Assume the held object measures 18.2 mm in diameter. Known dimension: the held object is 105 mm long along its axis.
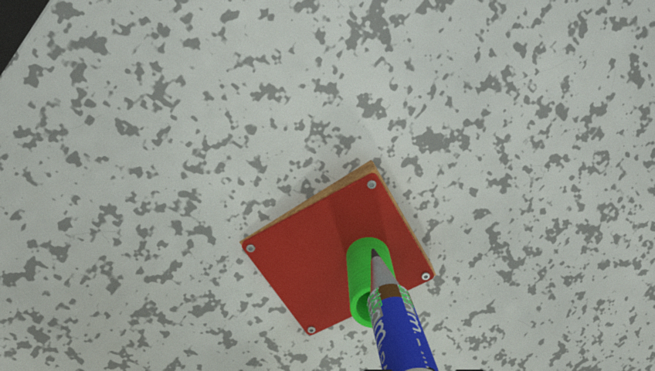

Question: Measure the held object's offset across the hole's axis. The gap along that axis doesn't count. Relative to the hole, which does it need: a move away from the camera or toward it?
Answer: away
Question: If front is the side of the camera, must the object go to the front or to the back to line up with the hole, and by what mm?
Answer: To the back, 43.3 mm.
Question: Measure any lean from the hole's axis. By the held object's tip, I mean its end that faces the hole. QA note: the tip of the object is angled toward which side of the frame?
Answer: Left
